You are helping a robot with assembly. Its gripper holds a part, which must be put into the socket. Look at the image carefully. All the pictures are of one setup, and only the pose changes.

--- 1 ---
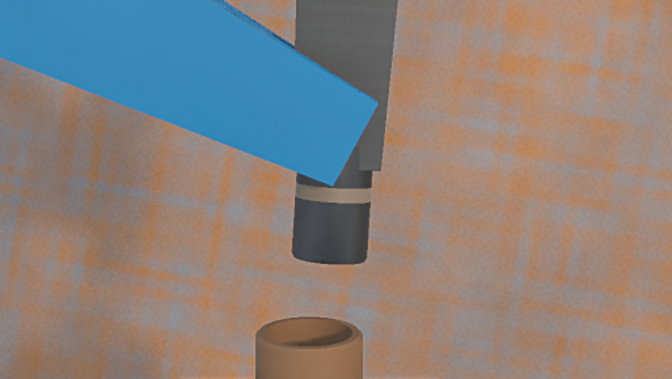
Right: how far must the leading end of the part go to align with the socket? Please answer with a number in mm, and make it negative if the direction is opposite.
-3
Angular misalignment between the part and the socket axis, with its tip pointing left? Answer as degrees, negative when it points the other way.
4
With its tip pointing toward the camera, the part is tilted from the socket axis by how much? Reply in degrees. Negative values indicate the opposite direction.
4
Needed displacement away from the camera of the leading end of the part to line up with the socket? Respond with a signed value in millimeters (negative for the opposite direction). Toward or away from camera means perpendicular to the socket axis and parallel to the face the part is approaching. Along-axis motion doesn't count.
-6
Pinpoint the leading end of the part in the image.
[329, 258]
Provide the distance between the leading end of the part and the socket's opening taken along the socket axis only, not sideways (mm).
8

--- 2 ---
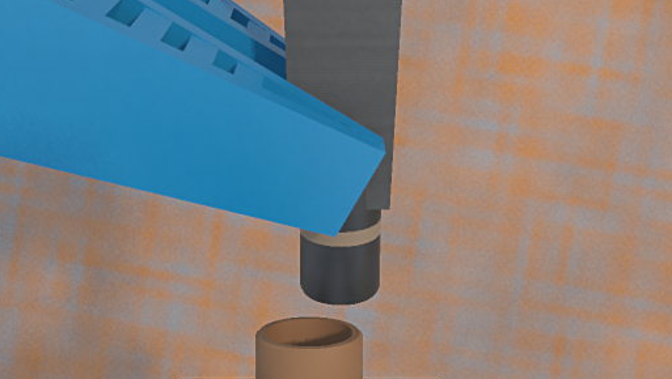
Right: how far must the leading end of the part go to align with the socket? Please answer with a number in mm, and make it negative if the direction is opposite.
-4
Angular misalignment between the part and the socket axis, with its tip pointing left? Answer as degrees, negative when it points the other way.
0
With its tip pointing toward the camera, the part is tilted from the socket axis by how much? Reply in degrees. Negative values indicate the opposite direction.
-12
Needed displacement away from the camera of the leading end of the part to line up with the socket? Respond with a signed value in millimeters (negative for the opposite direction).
0
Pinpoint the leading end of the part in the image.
[339, 287]
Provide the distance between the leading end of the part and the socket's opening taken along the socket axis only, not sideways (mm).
6

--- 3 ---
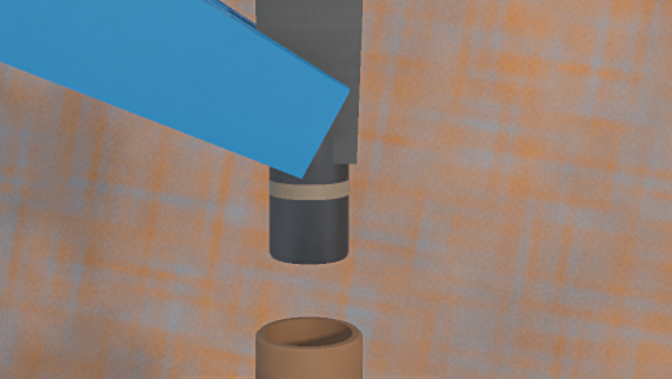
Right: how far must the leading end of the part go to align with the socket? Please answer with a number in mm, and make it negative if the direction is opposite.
0
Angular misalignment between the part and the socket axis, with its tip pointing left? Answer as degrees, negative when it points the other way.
0
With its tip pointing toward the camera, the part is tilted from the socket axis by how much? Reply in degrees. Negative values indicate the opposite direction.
0
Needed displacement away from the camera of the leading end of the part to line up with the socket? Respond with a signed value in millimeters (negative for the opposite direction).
0
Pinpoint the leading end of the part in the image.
[309, 255]
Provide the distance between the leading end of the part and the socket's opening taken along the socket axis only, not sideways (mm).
10

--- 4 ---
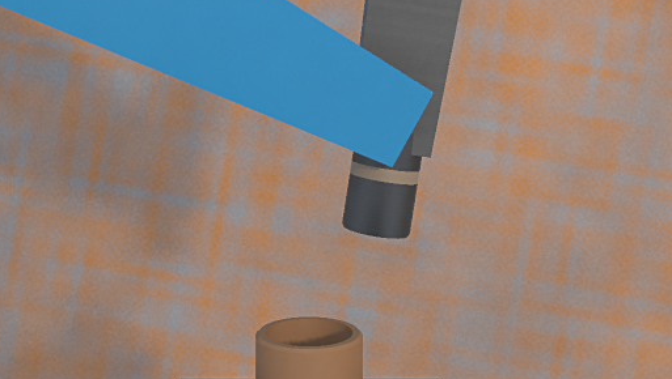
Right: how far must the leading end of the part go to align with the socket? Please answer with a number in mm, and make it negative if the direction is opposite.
-9
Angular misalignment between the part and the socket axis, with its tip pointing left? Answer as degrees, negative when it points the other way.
9
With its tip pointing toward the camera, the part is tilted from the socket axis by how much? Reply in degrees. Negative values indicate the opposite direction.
2
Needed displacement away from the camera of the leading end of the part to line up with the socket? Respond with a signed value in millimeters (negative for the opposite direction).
-21
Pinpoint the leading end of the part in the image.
[375, 230]
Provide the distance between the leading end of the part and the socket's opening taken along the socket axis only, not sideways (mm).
9

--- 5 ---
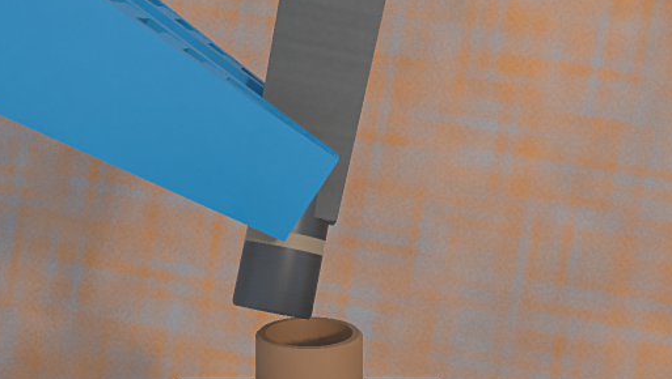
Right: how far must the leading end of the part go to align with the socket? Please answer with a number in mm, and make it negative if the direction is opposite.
5
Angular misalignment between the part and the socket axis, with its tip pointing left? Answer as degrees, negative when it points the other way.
11
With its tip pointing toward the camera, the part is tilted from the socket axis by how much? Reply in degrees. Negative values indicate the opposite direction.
16
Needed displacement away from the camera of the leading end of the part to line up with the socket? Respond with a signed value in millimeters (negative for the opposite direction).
2
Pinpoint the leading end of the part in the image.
[271, 312]
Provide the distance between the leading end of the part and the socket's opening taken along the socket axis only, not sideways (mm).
3

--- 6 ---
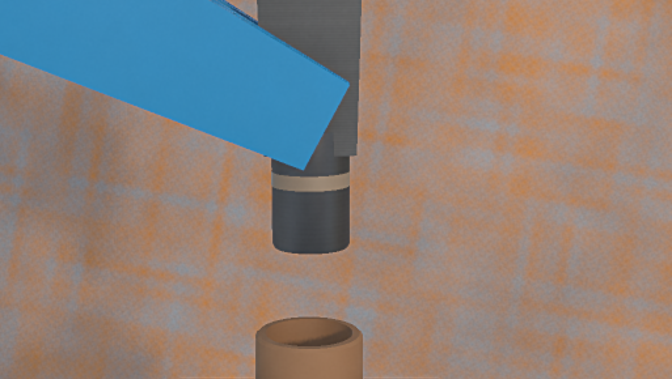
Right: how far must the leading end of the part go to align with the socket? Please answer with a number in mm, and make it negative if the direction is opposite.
0
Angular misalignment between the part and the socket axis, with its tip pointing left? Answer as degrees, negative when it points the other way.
0
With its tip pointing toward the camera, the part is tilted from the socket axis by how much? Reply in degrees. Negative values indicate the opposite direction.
0
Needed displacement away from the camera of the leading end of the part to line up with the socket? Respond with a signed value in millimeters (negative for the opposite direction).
-3
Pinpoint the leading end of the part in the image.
[311, 245]
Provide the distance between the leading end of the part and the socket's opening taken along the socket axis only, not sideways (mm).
10

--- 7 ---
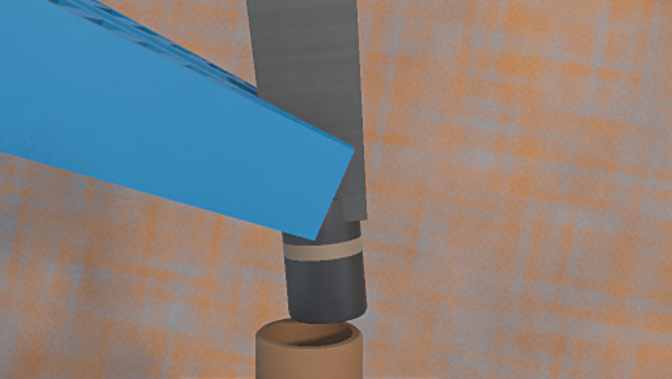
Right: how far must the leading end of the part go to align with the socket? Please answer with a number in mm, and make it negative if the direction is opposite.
-2
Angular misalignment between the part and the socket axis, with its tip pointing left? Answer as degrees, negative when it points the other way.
-5
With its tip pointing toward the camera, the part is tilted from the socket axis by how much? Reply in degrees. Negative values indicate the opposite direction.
2
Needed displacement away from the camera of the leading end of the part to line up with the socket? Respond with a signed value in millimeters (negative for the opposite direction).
-1
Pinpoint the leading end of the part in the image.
[328, 313]
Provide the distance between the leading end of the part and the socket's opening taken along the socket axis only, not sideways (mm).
2

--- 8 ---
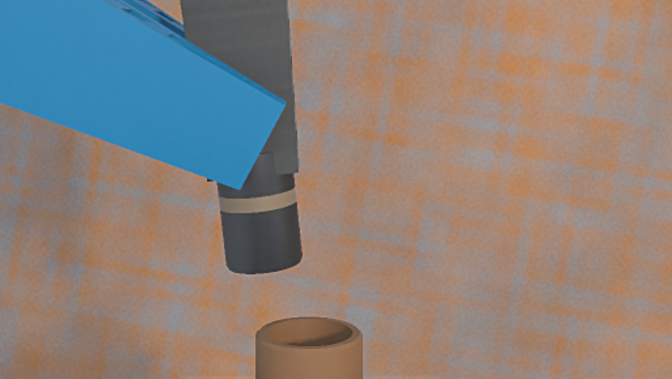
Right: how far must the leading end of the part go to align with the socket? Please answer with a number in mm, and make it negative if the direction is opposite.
6
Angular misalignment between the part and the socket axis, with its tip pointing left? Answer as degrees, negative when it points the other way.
-6
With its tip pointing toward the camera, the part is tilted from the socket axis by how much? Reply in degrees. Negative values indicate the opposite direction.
-1
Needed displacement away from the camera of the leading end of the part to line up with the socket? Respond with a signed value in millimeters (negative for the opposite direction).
-5
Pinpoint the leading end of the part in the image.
[264, 263]
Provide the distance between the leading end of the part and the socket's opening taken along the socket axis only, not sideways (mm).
8
